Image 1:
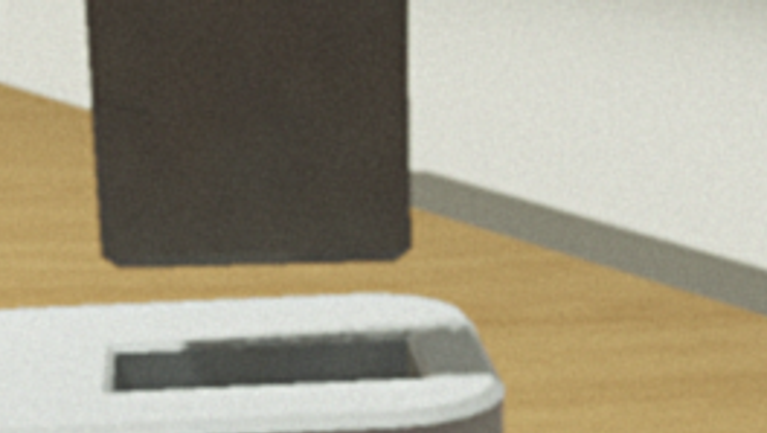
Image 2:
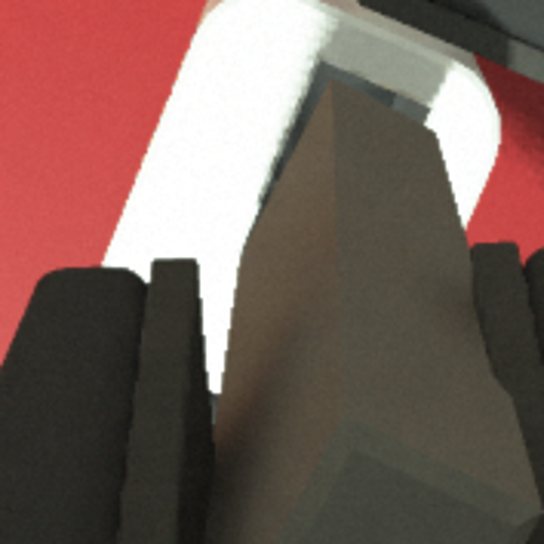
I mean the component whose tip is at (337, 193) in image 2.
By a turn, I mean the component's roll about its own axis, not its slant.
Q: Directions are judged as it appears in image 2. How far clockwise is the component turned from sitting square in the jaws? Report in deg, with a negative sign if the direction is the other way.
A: +30
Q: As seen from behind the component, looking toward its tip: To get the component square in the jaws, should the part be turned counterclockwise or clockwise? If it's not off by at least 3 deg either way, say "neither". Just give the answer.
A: counterclockwise
